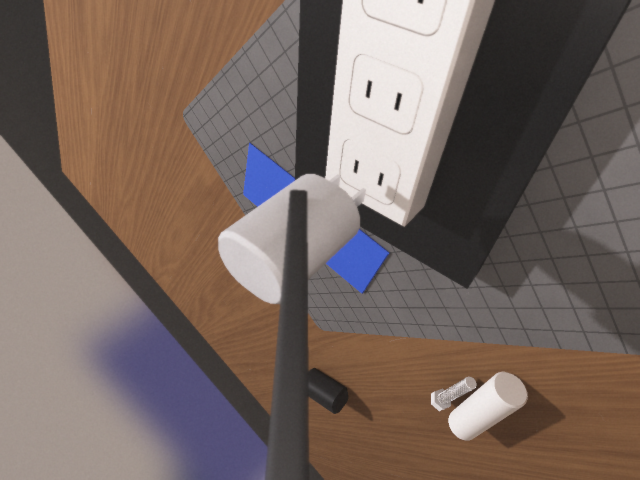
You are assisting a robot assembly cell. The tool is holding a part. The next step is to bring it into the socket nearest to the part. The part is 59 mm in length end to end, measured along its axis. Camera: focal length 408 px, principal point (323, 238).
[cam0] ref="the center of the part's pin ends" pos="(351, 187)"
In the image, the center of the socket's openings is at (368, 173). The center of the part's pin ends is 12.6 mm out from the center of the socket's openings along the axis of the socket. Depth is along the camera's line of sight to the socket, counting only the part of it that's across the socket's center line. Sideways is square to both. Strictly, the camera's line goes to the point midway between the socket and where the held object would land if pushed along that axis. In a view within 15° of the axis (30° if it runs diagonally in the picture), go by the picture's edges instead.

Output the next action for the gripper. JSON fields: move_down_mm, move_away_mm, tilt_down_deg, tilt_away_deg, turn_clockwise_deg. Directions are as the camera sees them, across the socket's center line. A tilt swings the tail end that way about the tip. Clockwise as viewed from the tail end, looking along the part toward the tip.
{"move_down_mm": -0.1, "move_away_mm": -0.2, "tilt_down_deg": 0, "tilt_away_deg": 0, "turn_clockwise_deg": 0}
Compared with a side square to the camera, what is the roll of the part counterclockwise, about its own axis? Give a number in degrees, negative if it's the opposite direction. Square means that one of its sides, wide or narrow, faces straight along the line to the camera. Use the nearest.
31
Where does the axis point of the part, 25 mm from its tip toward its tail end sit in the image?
(312, 218)
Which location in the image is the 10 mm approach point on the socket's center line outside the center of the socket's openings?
(354, 183)
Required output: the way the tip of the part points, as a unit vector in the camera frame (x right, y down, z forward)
[0.61, -0.54, 0.57]
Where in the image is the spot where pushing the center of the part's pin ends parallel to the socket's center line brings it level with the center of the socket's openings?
(368, 173)
